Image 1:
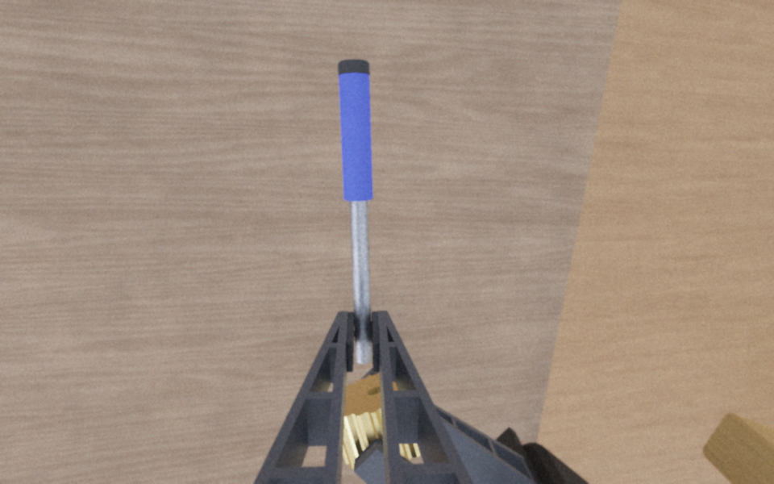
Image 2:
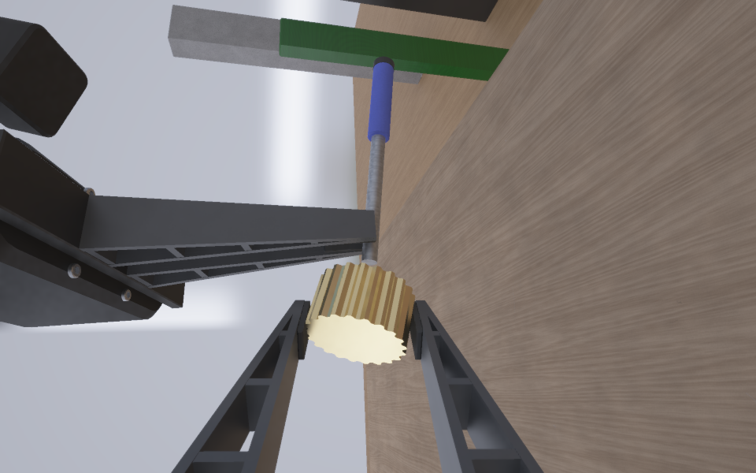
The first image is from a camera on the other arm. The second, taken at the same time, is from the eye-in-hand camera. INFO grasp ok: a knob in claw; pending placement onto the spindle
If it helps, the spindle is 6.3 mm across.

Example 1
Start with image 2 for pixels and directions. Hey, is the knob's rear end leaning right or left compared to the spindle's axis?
Left

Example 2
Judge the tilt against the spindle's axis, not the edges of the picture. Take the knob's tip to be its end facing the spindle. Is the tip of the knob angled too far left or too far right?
Too far right

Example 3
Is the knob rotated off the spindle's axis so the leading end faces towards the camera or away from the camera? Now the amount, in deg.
Away, 15°

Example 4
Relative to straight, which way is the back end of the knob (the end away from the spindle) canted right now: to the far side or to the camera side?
Camera side

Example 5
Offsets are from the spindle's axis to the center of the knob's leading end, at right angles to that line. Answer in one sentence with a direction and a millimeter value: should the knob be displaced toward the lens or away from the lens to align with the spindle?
It should be displaced 3.6 mm away from the lens.

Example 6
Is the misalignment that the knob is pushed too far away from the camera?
No
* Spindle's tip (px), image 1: [364, 359]
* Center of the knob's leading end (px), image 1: [374, 390]
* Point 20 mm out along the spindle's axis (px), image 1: [365, 409]
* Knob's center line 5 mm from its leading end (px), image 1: [378, 403]
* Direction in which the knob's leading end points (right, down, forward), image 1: [-0.28, -0.96, -0.06]
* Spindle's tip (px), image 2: [369, 262]
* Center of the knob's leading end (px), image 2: [367, 291]
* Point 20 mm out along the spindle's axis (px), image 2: [365, 313]
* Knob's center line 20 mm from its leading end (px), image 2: [354, 340]
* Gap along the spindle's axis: 12.6 mm
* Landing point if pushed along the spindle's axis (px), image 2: [369, 259]
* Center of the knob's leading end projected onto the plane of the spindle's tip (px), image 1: [373, 359]
